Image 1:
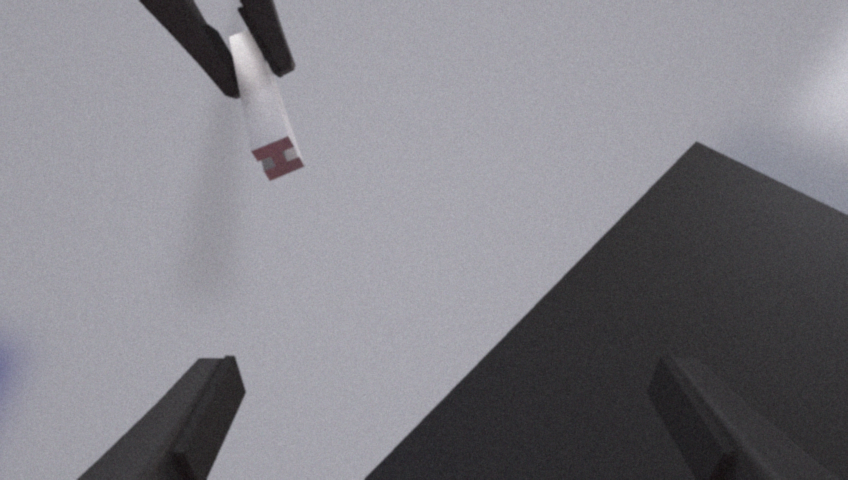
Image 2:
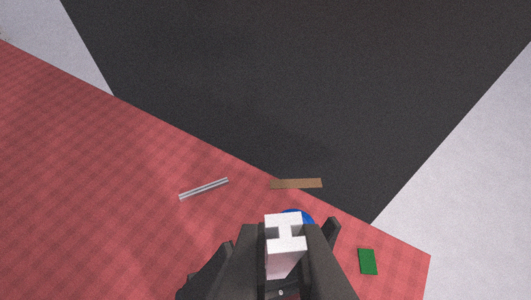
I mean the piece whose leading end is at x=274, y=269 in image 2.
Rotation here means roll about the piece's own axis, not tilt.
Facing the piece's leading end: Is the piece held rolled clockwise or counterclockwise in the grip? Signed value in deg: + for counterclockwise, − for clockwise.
-5
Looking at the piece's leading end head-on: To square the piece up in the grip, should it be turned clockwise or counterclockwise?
counterclockwise
